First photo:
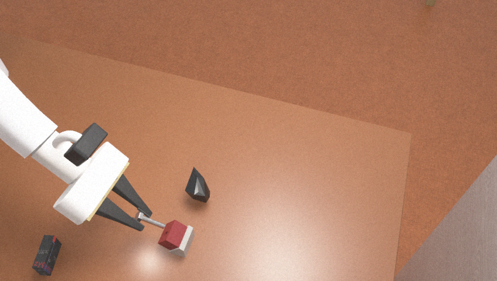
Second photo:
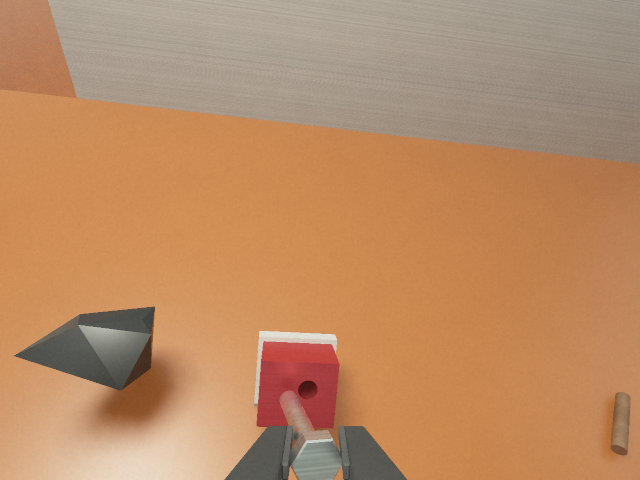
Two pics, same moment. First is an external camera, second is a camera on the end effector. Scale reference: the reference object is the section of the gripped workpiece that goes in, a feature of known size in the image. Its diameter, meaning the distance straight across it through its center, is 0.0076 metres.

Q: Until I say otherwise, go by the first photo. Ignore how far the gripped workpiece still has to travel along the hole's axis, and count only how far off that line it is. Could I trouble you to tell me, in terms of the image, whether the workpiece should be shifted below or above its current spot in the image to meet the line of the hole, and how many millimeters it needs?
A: Below, 8 mm

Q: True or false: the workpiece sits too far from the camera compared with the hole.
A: True

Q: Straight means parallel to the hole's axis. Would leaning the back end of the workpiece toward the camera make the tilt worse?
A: Yes

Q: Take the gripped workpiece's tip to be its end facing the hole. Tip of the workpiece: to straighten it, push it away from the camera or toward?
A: Toward
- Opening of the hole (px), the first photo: (165, 233)
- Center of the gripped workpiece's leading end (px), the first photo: (164, 226)
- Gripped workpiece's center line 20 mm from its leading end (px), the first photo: (152, 222)
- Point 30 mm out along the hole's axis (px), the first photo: (149, 224)
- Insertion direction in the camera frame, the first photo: [0.77, 0.54, 0.35]
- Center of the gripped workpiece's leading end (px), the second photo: (288, 399)
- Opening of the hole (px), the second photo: (307, 389)
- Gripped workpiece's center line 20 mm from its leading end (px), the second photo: (298, 422)
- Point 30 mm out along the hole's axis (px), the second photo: (313, 430)
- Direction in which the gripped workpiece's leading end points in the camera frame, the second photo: [-0.27, -0.02, 0.96]
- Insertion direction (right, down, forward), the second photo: [-0.10, -0.10, 0.99]
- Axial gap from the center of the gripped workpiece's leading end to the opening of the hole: 7 mm
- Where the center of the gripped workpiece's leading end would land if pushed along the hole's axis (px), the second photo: (288, 391)
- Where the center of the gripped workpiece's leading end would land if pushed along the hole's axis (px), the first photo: (167, 228)

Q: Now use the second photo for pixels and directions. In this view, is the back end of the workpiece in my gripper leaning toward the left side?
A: No

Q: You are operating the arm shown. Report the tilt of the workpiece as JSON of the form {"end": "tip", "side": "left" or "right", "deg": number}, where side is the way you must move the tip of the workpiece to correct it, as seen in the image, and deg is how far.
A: {"end": "tip", "side": "right", "deg": 10.3}
